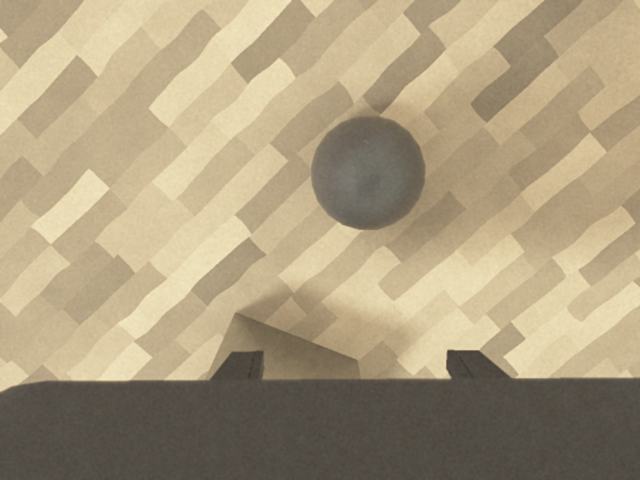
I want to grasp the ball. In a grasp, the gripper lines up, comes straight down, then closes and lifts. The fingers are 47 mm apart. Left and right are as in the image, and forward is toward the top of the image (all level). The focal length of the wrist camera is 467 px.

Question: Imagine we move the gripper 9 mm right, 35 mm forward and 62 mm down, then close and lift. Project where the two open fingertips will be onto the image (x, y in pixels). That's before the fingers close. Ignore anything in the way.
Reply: (303, 193) and (430, 192)

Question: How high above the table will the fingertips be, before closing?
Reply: 23 mm

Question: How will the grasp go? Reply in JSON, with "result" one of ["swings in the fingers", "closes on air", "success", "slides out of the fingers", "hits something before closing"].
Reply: {"result": "success"}

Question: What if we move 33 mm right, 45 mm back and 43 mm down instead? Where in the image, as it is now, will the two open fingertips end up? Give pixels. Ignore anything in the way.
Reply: (367, 415) and (494, 415)

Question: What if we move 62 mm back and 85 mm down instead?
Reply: (287, 395) and (388, 394)

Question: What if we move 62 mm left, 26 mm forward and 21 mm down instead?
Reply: (54, 244) and (216, 243)

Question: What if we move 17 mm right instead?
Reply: (330, 359) and (511, 358)
